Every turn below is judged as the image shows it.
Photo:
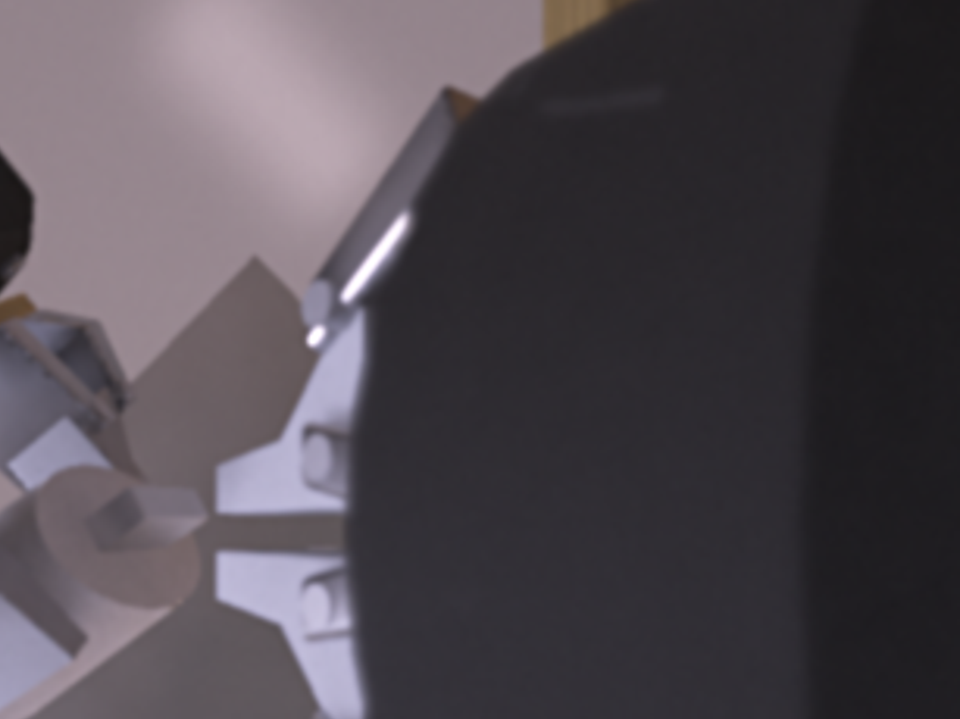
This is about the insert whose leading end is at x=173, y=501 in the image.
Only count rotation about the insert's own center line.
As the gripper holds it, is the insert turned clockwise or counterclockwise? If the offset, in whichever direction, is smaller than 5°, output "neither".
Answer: clockwise
